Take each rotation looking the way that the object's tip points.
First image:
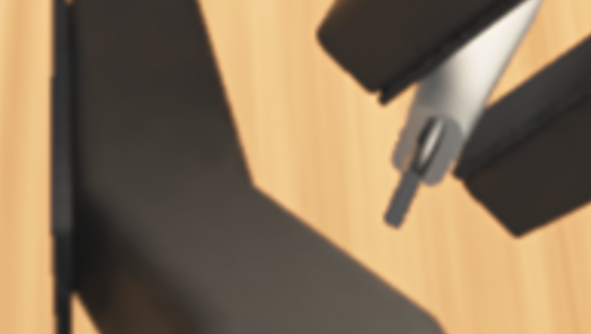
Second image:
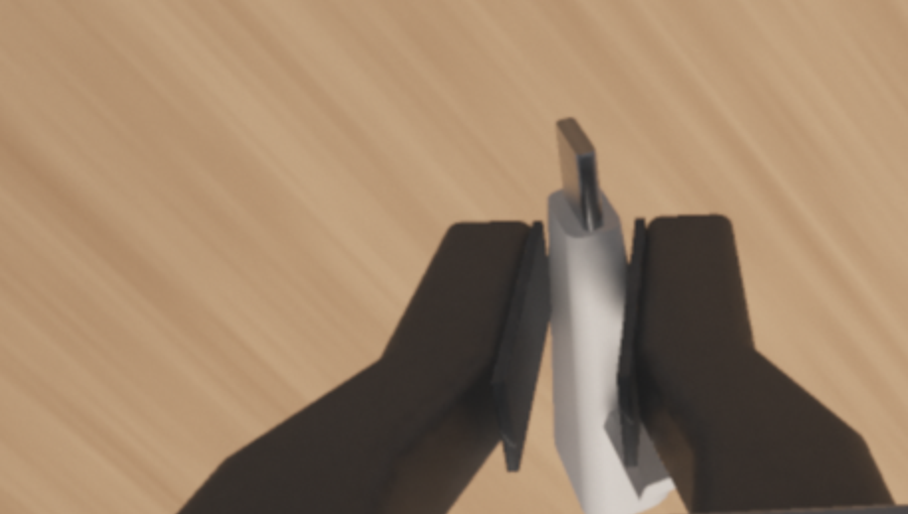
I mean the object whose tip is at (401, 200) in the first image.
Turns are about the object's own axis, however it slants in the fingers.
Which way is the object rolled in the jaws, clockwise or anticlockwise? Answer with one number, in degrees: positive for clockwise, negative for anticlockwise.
24.2
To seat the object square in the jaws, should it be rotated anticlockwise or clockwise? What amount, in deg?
anticlockwise, 24.2°
